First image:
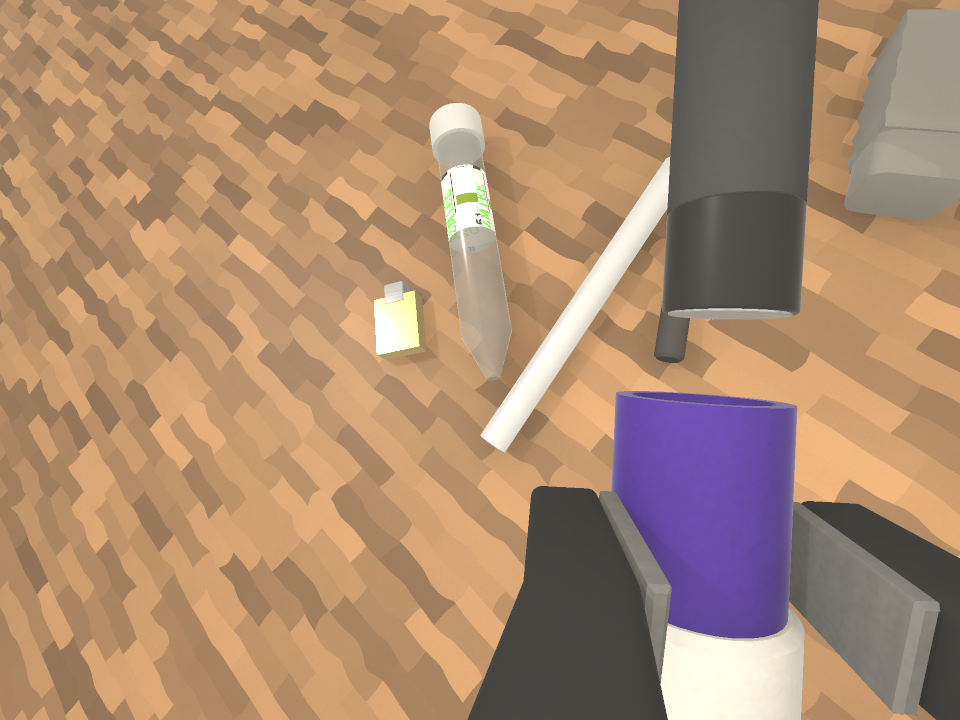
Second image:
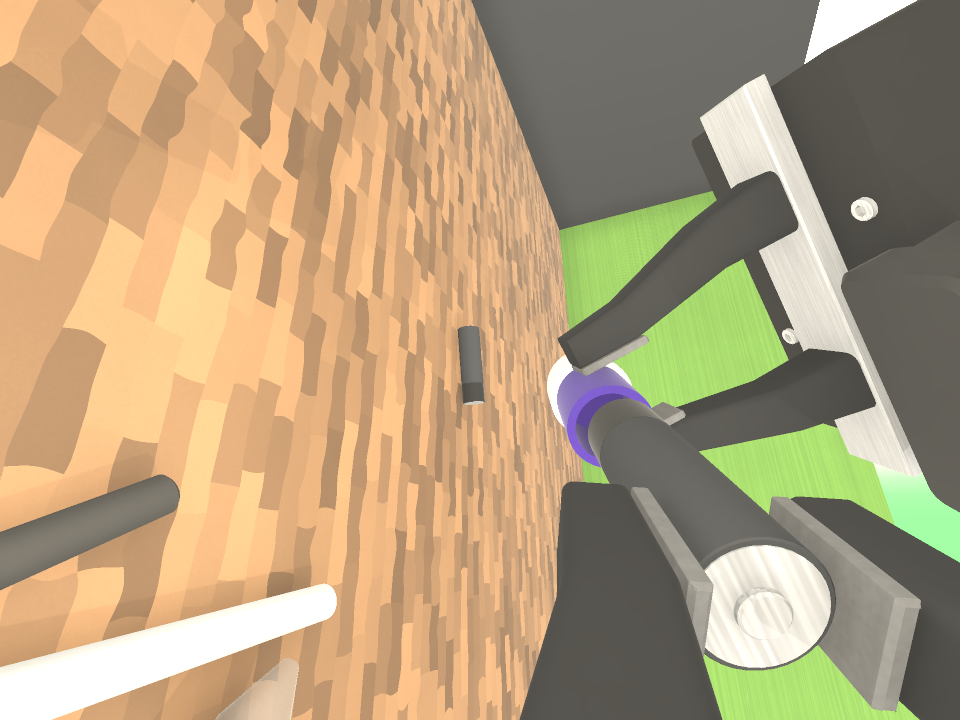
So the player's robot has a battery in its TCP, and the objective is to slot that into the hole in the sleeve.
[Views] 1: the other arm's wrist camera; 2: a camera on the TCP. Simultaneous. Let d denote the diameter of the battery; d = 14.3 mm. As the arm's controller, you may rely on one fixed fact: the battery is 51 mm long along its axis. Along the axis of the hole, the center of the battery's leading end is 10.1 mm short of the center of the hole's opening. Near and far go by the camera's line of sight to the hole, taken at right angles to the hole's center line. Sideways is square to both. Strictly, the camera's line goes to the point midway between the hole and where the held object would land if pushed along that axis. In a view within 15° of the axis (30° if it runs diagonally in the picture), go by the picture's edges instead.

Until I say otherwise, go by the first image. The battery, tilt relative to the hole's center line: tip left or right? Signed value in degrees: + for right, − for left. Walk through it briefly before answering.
Tip at (726, 315)
30 mm back along its center line: (740, 61)
If it were straight, that would be at (737, 64)
The difference has a component of 3.3 px right
At about 9.97 px/mm, that's 3.3 / 9.97 = 0.3 mm
Its tail end leans asin(0.3 / 30) = 1° that way, so its tip points left
Final answer: -1
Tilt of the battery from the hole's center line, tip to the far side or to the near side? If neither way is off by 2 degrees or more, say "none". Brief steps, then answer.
Tip at (726, 315)
30 mm back along its center line: (740, 61)
If it were straight, that would be at (737, 64)
The difference has a component of 2.1 px to the near side
At about 4.95 px/mm, that's 2.1 / 4.95 = 0.4 mm
Its tail end leans asin(0.4 / 30) = 1° that way, so its tip points to the far side
Final answer: none
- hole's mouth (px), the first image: (699, 398)
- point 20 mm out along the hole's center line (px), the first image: (706, 234)
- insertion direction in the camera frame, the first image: [-0.05, 1.00, 0.00]
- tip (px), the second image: (623, 432)
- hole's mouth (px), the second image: (611, 427)
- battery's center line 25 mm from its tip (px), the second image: (666, 488)
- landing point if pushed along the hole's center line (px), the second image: (612, 416)
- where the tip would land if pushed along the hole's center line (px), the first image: (722, 400)
